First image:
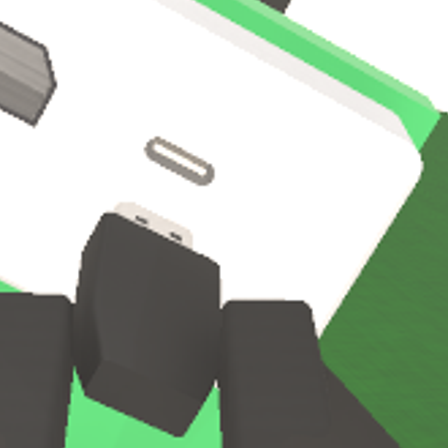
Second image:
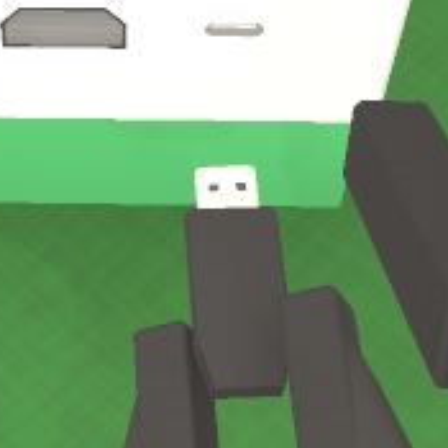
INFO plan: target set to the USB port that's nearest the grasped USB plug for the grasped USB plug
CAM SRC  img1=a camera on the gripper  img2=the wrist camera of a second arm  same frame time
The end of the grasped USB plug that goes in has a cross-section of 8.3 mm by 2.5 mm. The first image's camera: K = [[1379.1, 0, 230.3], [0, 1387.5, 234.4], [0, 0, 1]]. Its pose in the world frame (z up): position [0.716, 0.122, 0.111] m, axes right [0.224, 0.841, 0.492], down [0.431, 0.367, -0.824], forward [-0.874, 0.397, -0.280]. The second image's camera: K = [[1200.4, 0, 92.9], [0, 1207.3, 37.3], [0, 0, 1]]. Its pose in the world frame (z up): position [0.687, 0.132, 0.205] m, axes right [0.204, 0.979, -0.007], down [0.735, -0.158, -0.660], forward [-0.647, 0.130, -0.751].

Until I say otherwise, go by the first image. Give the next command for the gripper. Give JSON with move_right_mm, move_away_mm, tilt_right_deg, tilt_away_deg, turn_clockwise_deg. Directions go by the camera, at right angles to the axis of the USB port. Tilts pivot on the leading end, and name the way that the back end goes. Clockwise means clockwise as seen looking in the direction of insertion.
{"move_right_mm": 2.4, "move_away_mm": 1.3, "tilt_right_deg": 0, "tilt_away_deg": -7, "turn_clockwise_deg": 1}

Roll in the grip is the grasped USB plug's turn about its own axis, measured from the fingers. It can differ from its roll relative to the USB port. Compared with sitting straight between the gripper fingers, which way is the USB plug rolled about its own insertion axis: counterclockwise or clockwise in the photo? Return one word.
clockwise

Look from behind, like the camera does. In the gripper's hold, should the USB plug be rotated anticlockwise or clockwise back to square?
It should be rotated anticlockwise by 26 degrees.

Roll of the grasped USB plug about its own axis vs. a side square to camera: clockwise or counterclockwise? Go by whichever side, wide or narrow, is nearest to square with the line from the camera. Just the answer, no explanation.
Clockwise
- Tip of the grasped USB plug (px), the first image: (153, 223)
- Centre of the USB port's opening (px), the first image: (179, 161)
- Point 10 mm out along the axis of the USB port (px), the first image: (179, 188)
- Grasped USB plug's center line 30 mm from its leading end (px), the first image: (143, 395)
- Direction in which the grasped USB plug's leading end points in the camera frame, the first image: [-0.02, -0.44, 0.90]
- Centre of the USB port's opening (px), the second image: (234, 29)
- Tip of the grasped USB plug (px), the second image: (224, 169)
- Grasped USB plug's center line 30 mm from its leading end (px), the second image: (248, 387)
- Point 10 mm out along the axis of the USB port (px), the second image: (238, 82)
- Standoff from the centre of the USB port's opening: 25.4 mm
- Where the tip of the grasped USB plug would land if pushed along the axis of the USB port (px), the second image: (215, 29)
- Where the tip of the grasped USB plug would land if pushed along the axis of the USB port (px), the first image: (159, 149)
